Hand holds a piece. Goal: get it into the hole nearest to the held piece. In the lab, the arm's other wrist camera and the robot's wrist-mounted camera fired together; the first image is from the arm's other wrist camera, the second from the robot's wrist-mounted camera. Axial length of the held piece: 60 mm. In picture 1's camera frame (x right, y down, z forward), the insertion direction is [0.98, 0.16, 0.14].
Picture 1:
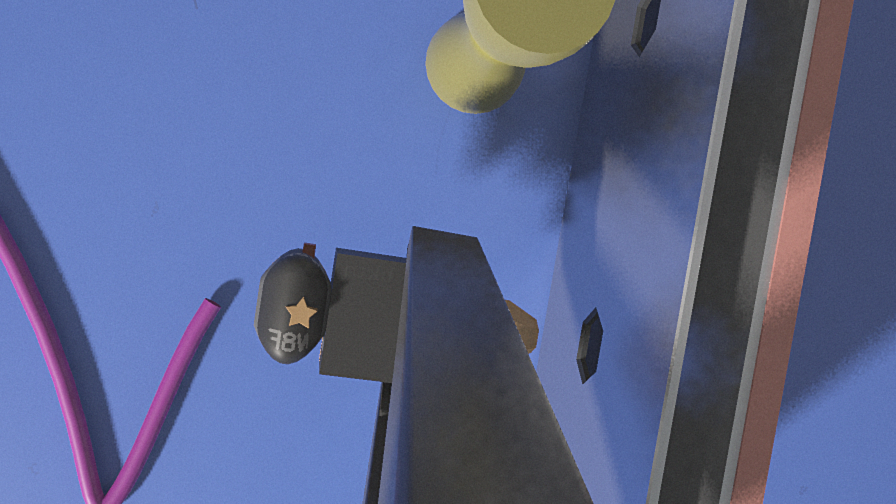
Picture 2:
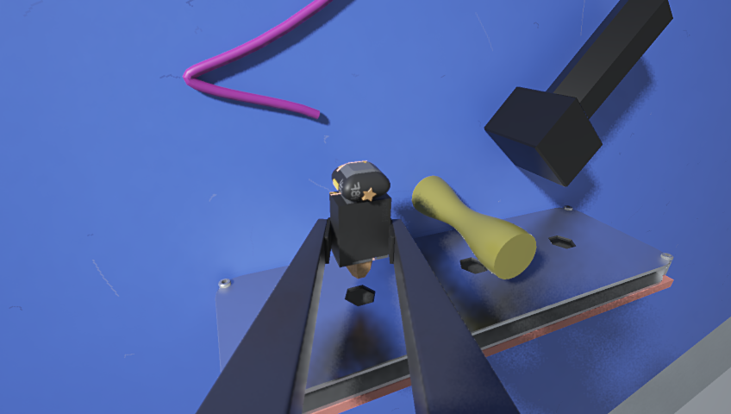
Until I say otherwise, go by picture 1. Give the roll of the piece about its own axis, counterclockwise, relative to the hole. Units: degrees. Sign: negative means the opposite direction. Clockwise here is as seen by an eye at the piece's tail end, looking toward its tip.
-2
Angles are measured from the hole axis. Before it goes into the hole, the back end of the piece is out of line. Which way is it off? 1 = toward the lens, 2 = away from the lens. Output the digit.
1
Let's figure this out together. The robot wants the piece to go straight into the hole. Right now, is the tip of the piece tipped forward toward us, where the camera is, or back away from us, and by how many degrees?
Back away from us, 2 degrees.
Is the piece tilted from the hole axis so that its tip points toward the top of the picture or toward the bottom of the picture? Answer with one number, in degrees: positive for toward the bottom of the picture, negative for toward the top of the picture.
-1
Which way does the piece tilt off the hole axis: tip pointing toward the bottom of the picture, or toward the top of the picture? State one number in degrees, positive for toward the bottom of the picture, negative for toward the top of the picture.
-1
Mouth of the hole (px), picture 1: (589, 345)
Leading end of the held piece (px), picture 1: (533, 336)
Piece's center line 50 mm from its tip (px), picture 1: (305, 305)
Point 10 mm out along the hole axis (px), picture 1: (545, 339)
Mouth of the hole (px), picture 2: (360, 295)
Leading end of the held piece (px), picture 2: (359, 274)
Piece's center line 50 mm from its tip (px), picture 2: (360, 185)
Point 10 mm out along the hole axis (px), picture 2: (360, 279)
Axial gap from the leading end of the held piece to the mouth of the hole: 12.3 mm
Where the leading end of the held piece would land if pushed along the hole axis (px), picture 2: (359, 293)
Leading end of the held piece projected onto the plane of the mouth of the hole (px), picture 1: (586, 344)
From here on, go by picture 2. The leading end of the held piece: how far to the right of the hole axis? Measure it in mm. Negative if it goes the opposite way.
-0.6
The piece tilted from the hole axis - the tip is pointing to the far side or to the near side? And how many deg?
Far side, 2 degrees
